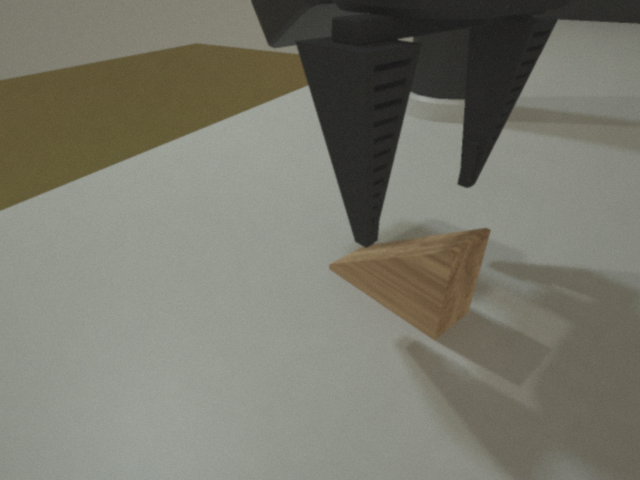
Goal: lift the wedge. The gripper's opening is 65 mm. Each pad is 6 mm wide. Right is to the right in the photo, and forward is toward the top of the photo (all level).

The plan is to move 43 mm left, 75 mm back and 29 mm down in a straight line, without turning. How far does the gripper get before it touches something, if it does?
About 36 mm
